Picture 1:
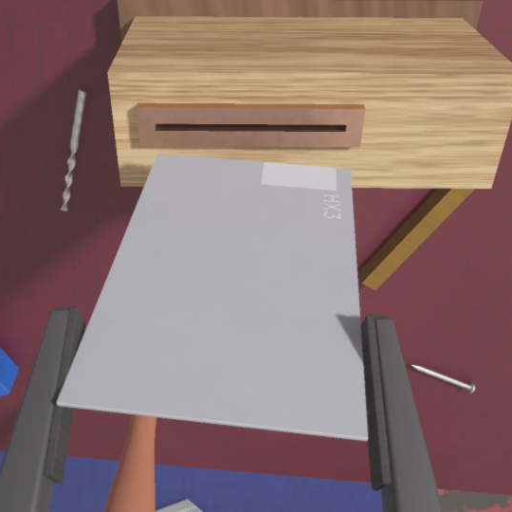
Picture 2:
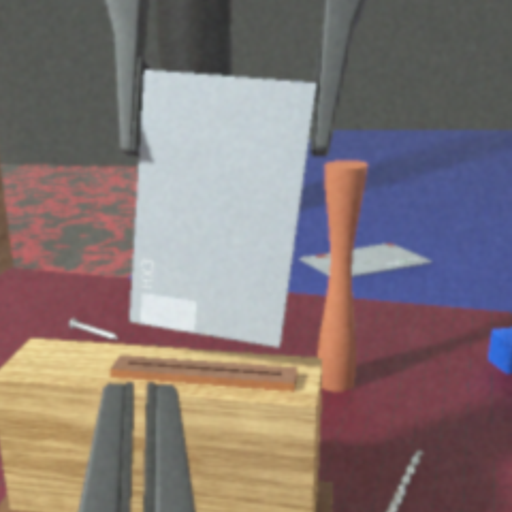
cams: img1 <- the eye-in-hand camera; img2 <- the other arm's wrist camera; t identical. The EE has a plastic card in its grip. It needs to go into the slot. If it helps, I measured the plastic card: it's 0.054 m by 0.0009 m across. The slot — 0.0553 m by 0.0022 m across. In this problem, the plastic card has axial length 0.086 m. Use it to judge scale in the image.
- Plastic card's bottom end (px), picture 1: (252, 162)
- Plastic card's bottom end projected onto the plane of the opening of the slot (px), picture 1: (252, 144)
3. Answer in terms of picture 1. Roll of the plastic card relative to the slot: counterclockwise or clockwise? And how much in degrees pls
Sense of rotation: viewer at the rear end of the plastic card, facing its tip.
Clockwise, 1°
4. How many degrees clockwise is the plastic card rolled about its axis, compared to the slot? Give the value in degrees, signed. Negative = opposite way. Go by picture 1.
1
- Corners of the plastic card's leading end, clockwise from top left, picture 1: (162, 153), (345, 168), (345, 171), (162, 156)
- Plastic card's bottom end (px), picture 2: (202, 333)
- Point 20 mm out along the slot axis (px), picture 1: (251, 159)
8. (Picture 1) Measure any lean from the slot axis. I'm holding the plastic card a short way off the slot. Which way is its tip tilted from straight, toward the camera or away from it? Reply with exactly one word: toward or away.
toward
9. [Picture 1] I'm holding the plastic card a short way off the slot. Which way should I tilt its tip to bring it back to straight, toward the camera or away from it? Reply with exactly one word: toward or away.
away
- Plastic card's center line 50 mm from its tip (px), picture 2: (216, 192)
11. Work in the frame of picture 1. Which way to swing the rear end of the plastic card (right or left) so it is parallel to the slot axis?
Right
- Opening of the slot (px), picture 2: (202, 368)
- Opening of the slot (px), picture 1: (250, 127)
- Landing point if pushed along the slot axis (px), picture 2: (203, 361)
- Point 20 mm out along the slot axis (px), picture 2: (200, 315)
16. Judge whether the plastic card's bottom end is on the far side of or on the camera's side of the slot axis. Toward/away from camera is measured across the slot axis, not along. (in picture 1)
Far side
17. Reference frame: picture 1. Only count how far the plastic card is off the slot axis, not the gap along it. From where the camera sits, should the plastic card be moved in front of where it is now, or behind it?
in front
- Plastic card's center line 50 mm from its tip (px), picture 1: (232, 282)
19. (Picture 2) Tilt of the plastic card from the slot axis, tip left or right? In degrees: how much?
Left, 7°
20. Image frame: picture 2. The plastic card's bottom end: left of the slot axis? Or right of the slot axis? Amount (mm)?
Right, 0.5 mm
